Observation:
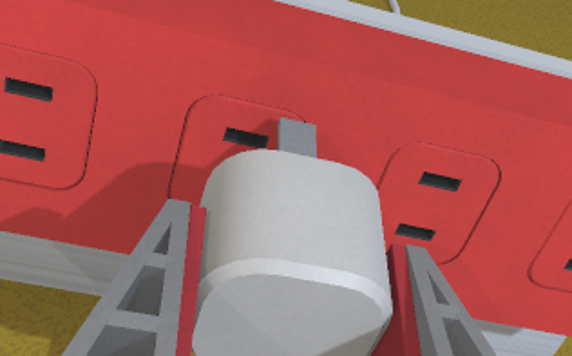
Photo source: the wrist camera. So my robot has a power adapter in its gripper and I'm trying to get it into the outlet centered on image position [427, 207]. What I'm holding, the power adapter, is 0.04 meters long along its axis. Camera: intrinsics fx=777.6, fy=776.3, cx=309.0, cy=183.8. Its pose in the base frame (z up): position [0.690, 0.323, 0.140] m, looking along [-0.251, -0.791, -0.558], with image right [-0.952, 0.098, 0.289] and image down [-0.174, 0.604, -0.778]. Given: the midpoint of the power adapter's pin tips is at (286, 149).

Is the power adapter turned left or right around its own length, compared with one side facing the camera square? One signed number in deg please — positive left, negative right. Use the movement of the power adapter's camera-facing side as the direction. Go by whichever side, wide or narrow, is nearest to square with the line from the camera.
-15
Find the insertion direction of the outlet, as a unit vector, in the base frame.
[-0.05, -1.00, 0.00]
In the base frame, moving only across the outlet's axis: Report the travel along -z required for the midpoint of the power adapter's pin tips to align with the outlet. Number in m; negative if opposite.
+0.0065
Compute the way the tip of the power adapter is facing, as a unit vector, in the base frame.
[-0.05, -0.99, 0.12]
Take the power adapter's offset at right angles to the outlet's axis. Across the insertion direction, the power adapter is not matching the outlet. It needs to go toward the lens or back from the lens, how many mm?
Back from the lens, 19.1 mm.
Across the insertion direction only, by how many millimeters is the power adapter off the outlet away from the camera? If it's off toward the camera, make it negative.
-19.1 mm
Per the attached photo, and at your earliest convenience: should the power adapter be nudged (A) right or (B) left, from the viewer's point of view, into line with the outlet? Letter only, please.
A
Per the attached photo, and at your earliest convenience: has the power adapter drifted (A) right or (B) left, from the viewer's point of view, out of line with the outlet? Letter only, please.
B
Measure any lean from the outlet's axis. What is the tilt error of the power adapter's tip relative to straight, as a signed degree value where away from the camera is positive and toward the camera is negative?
-6°
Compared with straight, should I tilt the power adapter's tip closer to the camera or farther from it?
Farther from the camera.
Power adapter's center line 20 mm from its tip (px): (286, 231)
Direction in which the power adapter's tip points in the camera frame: [-0.02, -0.68, 0.73]
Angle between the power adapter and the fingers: 0 degrees
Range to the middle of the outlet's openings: 15.0 cm
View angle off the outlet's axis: 40 degrees
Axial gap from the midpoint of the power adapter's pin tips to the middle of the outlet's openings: 0.0010 m
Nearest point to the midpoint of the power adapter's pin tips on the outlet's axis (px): (428, 210)
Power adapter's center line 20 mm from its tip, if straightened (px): (289, 221)
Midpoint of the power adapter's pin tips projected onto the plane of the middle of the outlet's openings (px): (286, 146)
